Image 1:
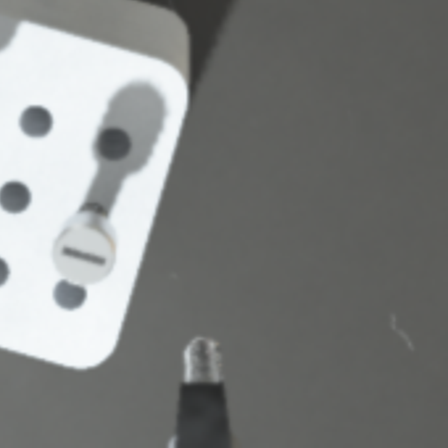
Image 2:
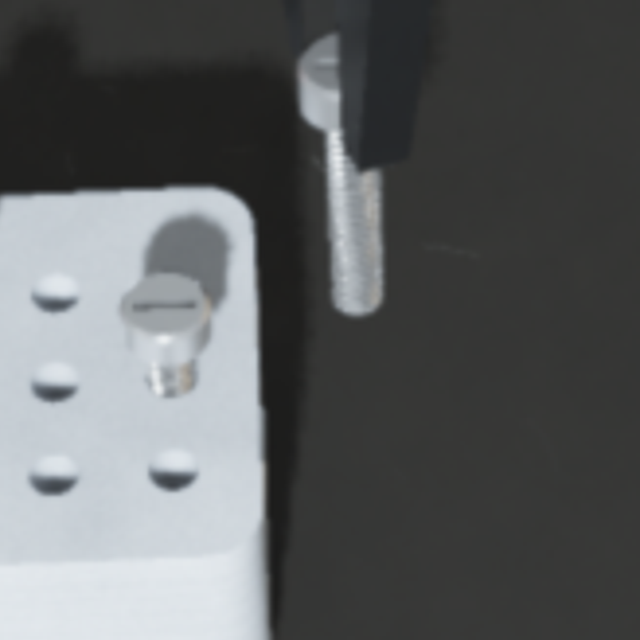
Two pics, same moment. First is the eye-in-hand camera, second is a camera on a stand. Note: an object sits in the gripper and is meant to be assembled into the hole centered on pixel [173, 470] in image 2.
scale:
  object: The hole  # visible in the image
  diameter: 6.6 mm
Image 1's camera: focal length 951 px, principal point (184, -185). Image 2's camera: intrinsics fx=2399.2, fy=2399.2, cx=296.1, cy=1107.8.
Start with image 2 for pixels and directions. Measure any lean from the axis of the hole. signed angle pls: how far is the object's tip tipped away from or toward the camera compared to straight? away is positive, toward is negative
-4°
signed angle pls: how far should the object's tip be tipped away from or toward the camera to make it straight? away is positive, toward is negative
+4°
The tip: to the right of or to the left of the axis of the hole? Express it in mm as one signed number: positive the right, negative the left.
23.8
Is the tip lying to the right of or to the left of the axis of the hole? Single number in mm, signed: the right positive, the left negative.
23.8
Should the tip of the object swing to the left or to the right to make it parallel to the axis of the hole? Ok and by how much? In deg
Left, 1°
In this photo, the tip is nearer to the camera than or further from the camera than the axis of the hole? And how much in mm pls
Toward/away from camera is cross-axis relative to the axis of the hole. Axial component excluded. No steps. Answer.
Further, 8.0 mm
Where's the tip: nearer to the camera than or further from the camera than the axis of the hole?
Further
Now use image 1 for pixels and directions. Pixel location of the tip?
(203, 353)
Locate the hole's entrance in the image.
(69, 294)
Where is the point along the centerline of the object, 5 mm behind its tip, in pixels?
(203, 370)
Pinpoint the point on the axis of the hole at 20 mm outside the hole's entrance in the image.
(54, 361)
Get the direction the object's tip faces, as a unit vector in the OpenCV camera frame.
[0.01, 0.01, 1.00]
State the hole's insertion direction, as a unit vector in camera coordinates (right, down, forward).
[0.01, -0.07, 1.00]
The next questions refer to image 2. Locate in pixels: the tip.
(357, 298)
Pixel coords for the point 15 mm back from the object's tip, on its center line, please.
(354, 195)
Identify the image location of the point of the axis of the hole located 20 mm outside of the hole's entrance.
(161, 357)
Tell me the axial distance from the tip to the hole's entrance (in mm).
19.7 mm
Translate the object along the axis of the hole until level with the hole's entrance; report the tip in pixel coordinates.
(358, 411)
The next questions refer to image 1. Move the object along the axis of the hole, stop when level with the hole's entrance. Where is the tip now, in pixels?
(202, 287)
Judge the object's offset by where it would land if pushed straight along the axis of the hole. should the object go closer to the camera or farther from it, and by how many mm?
farther from the camera, 4.0 mm
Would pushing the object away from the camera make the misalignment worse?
No
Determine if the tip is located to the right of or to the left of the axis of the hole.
Right
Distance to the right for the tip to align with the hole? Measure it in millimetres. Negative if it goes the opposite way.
-24.8
